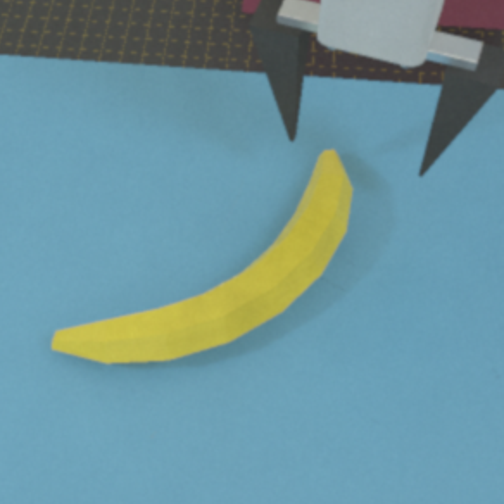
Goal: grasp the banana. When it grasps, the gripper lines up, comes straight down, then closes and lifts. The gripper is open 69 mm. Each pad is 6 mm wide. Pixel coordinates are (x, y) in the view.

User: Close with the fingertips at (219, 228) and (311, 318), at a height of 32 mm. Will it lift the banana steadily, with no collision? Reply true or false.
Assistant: false
